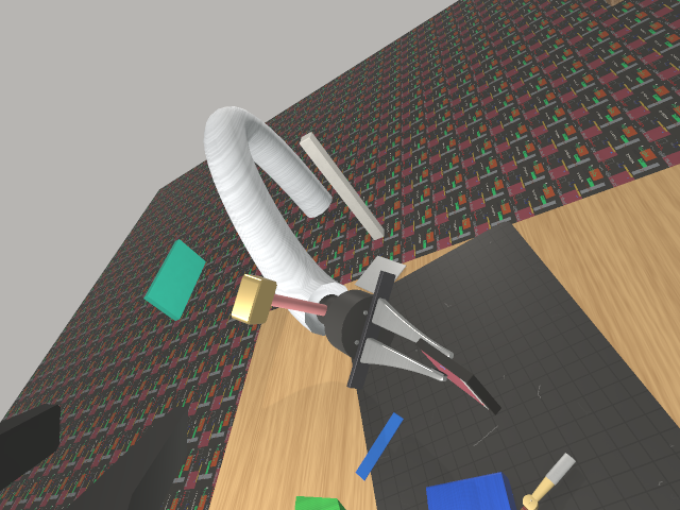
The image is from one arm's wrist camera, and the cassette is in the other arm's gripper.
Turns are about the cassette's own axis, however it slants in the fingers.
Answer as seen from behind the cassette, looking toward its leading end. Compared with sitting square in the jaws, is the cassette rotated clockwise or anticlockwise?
anticlockwise
